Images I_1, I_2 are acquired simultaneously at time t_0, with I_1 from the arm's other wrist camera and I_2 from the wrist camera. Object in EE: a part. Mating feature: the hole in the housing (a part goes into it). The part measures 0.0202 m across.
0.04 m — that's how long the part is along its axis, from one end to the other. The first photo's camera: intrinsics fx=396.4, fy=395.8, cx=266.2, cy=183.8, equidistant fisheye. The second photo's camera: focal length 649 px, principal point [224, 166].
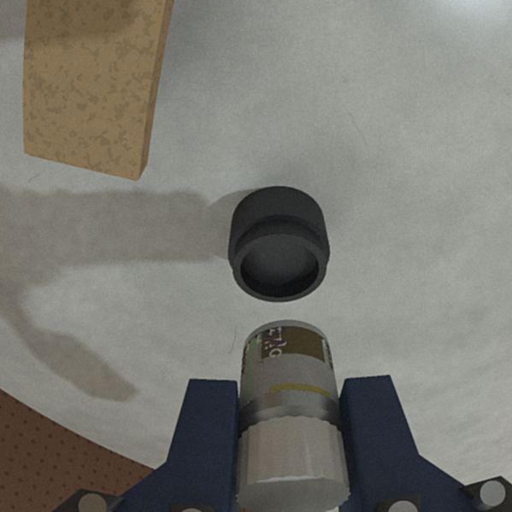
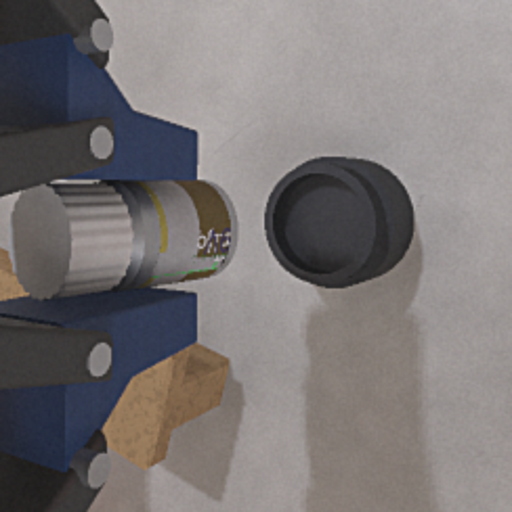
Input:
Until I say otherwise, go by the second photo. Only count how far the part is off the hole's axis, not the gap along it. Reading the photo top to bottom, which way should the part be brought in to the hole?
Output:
Toward the bottom
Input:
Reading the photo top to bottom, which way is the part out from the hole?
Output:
Toward the top
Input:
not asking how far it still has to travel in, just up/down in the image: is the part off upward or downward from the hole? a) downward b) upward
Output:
b
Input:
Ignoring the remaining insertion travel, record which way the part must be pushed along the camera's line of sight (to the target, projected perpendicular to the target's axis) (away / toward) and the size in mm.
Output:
Toward, 8.3 mm
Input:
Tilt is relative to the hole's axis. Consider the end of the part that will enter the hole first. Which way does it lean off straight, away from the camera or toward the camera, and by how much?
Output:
Toward the camera, 10°
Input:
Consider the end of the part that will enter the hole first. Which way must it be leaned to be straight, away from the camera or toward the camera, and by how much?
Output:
Away from the camera, 10°
